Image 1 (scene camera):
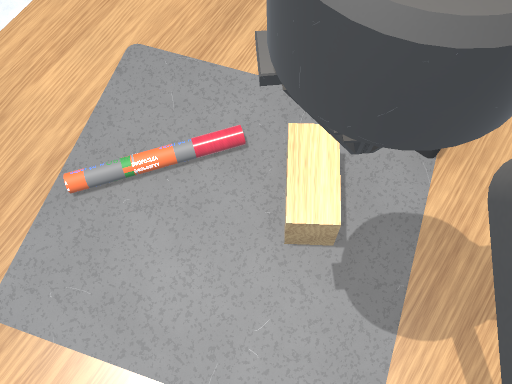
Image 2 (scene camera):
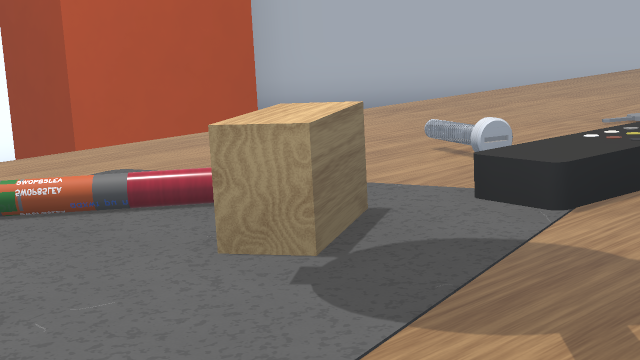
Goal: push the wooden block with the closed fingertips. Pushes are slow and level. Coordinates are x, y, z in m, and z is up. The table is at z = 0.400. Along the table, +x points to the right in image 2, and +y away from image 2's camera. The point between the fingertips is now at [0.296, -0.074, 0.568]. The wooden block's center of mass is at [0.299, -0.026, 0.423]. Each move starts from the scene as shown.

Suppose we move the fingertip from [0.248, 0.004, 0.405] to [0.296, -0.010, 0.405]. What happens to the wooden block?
It slides, and turns clockwise by about 40° (seen from above).

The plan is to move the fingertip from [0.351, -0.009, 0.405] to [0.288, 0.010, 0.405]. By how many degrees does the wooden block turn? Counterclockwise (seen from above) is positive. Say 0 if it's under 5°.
62

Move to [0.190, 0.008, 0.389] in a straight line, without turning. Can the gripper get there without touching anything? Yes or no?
No

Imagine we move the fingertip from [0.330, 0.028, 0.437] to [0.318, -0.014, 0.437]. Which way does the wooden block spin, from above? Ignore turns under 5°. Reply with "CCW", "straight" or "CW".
CW

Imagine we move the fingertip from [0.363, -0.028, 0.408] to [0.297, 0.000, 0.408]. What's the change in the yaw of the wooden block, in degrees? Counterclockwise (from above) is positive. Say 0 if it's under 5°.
56

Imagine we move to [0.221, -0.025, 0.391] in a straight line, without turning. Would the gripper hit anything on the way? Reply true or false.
true
